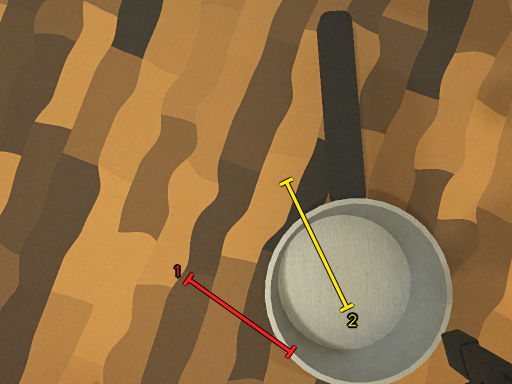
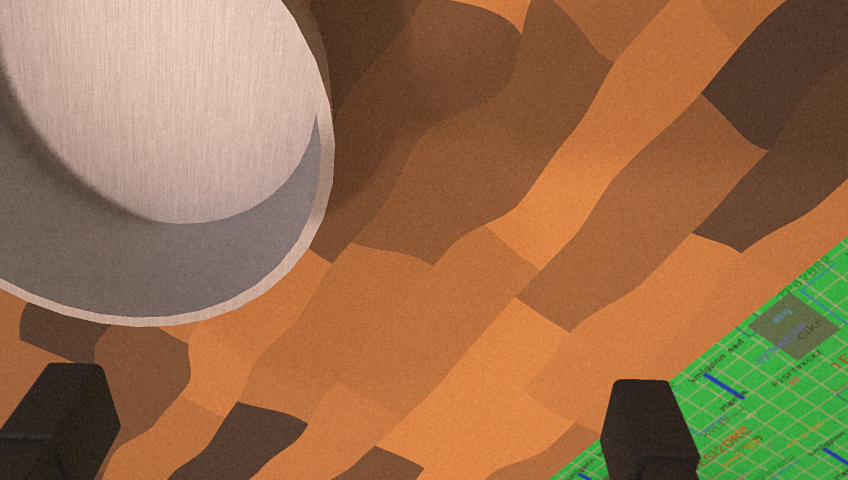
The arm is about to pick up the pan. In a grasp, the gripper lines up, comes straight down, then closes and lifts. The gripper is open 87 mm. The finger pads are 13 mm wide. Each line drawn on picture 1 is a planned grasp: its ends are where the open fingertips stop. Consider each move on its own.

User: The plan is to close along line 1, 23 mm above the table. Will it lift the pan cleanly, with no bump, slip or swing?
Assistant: No.

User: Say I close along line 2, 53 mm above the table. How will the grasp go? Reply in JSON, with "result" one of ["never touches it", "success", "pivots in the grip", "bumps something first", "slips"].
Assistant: {"result": "never touches it"}

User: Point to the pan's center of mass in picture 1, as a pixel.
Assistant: (347, 268)
